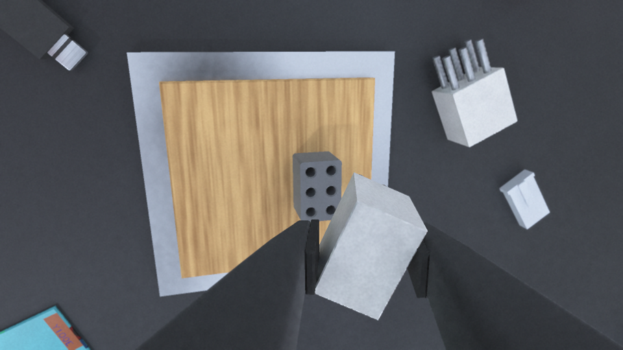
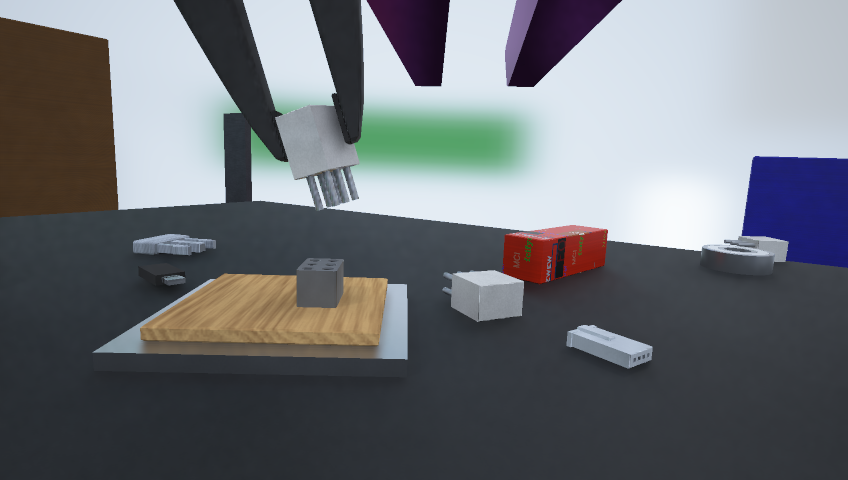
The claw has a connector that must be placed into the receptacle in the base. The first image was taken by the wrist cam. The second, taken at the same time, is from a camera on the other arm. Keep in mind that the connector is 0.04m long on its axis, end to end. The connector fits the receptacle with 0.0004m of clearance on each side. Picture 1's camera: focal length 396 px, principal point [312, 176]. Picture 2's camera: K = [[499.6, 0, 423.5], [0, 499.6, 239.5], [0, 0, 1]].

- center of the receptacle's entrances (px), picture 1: [321, 191]
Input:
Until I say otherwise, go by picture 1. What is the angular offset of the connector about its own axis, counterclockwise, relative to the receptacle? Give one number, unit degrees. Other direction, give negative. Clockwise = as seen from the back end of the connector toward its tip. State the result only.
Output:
-24
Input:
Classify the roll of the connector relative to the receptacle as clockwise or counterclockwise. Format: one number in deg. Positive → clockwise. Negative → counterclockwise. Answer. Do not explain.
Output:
24
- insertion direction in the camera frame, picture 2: [-0.04, 0.99, 0.16]
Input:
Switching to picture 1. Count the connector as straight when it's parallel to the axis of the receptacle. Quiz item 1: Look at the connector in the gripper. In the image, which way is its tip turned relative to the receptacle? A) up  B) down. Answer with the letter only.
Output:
B
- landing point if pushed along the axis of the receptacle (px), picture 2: [337, 263]
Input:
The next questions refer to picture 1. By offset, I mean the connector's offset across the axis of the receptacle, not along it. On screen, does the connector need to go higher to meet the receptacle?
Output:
No
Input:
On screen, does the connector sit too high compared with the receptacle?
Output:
Yes
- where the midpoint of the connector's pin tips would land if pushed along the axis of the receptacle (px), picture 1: [337, 182]
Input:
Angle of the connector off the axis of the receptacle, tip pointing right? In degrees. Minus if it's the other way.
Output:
18
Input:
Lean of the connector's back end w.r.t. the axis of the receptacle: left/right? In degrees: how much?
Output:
left, 18 degrees
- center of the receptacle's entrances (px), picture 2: [321, 264]
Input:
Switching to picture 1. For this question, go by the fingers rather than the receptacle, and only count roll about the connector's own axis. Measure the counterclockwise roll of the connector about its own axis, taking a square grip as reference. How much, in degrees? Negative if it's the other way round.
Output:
-24
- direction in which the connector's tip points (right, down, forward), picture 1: [0.07, -0.26, 0.96]
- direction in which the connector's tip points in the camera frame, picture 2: [0.27, 0.95, 0.13]
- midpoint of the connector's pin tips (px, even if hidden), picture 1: [360, 205]
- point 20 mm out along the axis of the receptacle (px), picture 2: [321, 217]
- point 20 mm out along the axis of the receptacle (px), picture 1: [336, 210]
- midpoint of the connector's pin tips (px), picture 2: [338, 204]
